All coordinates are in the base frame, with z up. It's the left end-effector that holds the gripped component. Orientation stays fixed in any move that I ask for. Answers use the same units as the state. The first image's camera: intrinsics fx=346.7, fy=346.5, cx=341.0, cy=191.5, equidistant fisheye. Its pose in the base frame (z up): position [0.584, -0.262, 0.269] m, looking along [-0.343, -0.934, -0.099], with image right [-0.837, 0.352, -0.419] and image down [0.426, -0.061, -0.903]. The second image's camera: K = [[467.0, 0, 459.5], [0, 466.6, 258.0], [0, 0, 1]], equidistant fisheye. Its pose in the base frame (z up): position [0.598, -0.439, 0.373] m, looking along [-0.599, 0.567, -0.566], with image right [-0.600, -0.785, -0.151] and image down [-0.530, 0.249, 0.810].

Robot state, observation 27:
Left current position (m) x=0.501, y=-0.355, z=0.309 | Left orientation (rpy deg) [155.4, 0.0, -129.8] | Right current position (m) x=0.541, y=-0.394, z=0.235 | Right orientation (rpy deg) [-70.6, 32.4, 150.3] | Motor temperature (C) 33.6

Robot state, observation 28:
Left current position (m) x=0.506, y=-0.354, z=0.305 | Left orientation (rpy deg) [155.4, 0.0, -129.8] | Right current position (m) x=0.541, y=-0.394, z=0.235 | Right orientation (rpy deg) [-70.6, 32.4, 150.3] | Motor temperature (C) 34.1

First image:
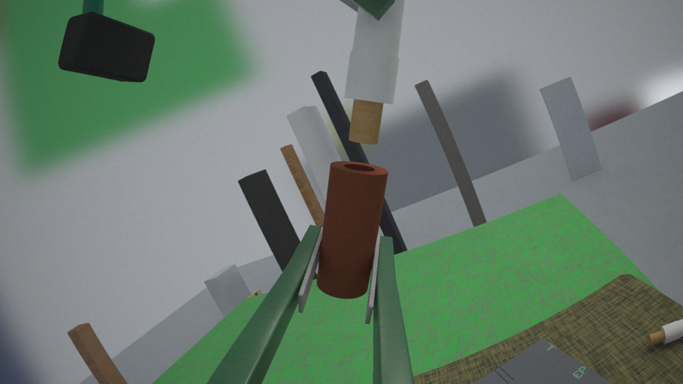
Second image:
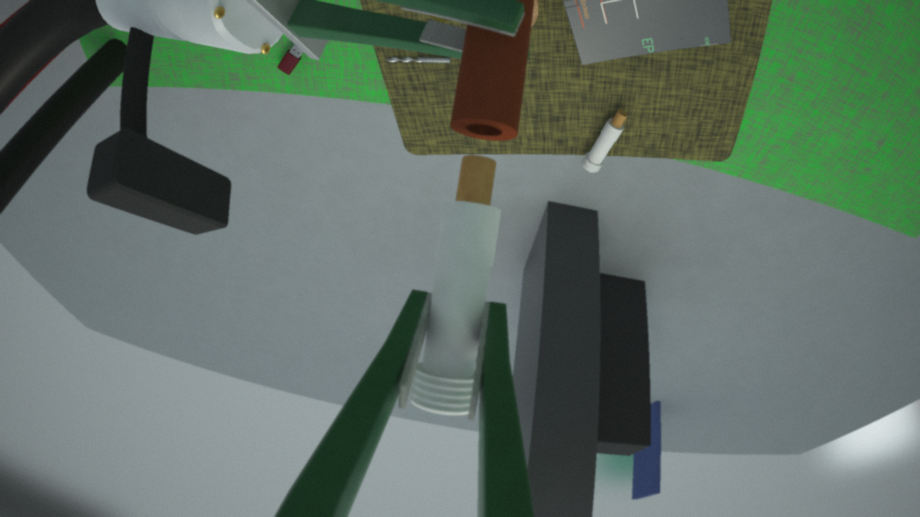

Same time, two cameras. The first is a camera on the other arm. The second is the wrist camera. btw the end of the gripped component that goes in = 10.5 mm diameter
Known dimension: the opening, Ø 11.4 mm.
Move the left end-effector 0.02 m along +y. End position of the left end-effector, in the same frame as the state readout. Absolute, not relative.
x=0.506, y=-0.334, z=0.305
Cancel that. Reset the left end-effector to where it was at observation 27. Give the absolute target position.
x=0.501, y=-0.355, z=0.309
